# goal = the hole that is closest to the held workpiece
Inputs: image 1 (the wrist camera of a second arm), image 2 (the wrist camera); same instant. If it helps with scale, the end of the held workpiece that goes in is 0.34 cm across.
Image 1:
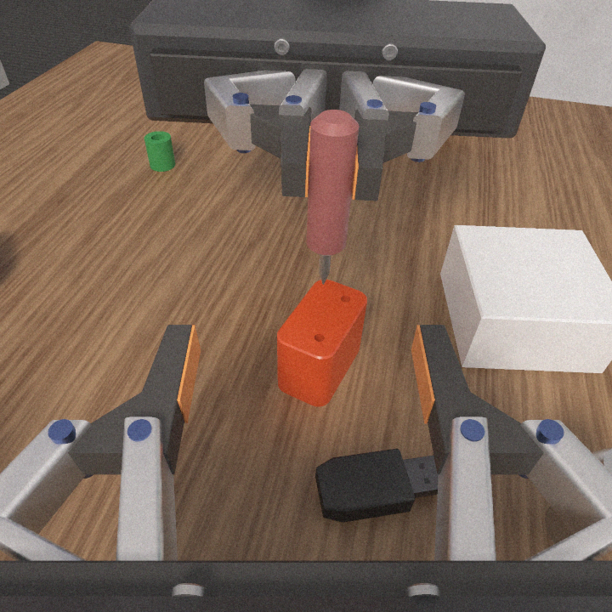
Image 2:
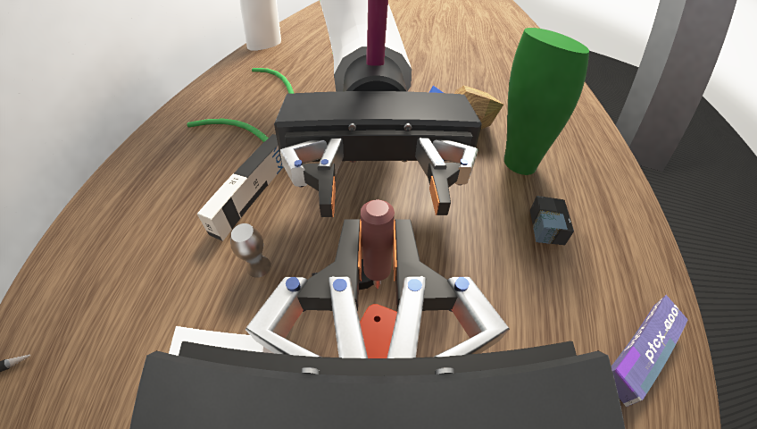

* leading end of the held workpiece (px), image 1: (323, 284)
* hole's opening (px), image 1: (319, 337)
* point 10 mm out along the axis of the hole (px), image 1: (320, 318)
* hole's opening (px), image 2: (377, 318)
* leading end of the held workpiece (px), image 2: (377, 288)
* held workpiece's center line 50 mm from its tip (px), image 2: (377, 216)
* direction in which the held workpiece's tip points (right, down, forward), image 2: [0.00, 0.69, 0.72]
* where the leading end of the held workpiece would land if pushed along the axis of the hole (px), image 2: (377, 314)
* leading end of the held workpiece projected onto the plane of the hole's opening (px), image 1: (318, 344)
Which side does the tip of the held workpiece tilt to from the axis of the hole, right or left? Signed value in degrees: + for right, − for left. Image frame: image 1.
0
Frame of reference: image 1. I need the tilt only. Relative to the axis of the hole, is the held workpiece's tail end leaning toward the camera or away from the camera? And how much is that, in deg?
toward, 1 degree
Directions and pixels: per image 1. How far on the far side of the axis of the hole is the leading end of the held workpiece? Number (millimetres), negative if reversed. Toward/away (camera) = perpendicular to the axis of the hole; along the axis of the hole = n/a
-3.0
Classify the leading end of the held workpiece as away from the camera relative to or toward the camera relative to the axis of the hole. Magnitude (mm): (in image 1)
toward, 3.0 mm
